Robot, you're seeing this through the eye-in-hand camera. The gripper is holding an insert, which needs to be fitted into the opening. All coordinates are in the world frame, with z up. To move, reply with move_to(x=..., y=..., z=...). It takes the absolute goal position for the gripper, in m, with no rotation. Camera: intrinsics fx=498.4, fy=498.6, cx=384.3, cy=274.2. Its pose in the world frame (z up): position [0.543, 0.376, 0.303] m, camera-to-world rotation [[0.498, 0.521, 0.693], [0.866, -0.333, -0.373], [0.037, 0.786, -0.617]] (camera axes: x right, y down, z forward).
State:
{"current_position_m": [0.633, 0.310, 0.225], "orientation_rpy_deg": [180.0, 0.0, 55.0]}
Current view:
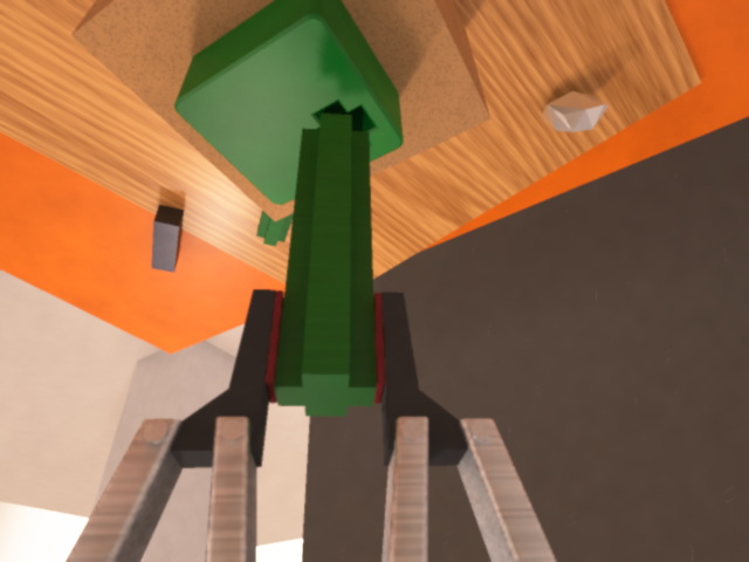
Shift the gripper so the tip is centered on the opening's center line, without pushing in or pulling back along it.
move_to(x=0.645, y=0.305, z=0.225)
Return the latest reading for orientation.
[180.0, 0.0, 55.0]
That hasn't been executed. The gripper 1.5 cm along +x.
move_to(x=0.648, y=0.310, z=0.225)
